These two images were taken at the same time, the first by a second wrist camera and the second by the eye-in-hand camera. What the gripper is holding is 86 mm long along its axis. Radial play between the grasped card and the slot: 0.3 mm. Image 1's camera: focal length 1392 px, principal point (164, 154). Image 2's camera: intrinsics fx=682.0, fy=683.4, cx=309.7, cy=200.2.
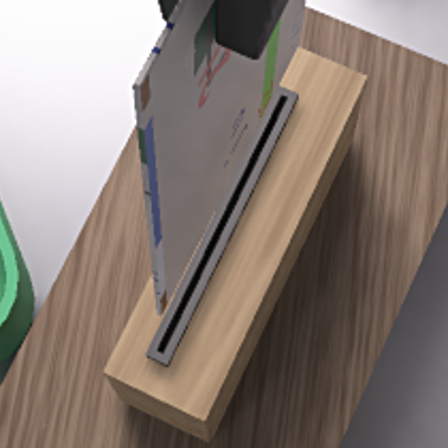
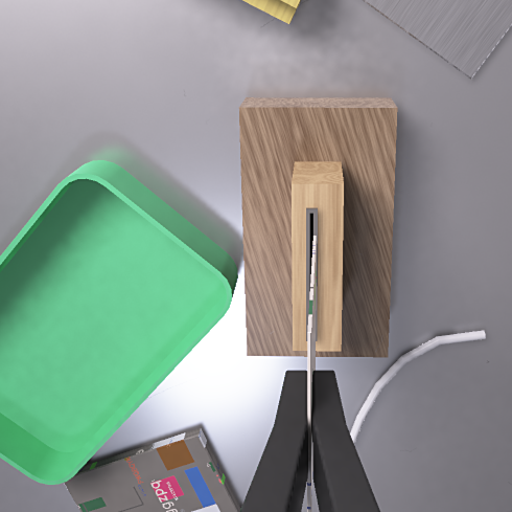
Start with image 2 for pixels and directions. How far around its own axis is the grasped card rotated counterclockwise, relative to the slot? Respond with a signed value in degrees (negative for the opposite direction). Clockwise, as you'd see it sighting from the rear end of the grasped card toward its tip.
0
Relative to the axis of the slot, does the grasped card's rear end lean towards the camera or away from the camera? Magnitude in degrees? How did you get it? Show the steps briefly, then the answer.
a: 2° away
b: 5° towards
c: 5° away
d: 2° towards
Tip at (314, 307)
50 mm back along its center line: (312, 369)
If it were straight, that would be at (313, 382)
The difference has a component of 12.9 px towards the camera
At about 3.01 px/mm, that's 12.9 / 3.01 = 4.3 mm
Its rear end leans asin(4.3 / 50) = 5° that way, so its tip points away from the camera
Final answer: b
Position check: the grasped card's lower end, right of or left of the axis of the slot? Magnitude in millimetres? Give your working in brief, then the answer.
Tip at (314, 307), slot at (311, 277)
Gap along the axis ≈ 28.9 mm
Pushed straight in, it lands at (315, 275)
Its miss has a component of 3.4 px right
Scale that way ≈ 2.47 px/mm
Offset = 3.4 / 2.47 = 1.4 mm
Final answer: 1.4 mm right
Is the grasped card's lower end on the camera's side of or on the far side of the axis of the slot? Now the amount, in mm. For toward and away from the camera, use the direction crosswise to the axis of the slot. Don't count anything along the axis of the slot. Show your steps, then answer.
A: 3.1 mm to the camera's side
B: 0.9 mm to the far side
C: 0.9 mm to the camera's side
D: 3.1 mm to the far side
Image 2: tip at (314, 307), slot at (311, 277)
Image 1: tip at (231, 174), slot at (224, 220)
Let g be the gap along the axis, d the offset away from image 2's camera, and s the offset to the right in image 2
s ≈ 1.4 mm
In image 2 it looks 10.7 mm out along the axis: 0.4 g + 0.92 d - 0.01 s = 10.7
In image 1 it looks 7.6 mm out along the axis: 0.26 g - 0.84 d - 0.48 s = 7.6
Solving: g = 28.9 mm, d = -0.9 mm
Final answer: C
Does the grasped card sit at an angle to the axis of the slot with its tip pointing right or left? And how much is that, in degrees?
0°
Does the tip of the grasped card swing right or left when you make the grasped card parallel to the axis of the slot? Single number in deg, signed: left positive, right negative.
0
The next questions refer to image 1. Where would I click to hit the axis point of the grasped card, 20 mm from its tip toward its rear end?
(233, 126)
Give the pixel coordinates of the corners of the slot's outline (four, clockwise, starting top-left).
(279, 98), (286, 101), (165, 349), (158, 346)
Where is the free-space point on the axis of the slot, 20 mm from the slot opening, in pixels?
(222, 190)
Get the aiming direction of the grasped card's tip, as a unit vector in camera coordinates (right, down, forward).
[0.02, 0.38, 0.92]
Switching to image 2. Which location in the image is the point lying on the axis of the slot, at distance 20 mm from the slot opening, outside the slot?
(311, 298)
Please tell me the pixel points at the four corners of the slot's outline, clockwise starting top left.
(309, 215), (313, 215), (313, 336), (309, 336)
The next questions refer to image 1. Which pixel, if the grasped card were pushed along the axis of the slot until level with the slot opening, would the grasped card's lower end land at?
(232, 219)
